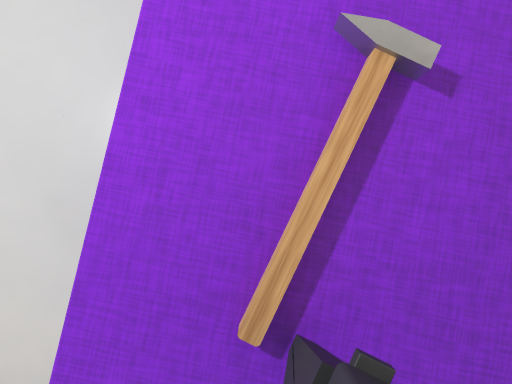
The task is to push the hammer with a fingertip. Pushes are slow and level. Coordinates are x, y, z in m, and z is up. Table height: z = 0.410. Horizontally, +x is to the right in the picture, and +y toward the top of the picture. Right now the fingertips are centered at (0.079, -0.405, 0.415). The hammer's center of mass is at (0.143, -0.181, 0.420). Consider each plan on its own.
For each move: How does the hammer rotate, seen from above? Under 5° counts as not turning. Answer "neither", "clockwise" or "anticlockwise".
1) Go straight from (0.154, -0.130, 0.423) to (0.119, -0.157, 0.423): anticlockwise
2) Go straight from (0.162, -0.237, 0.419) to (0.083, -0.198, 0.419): clockwise
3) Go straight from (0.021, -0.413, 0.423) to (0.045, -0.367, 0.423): neither
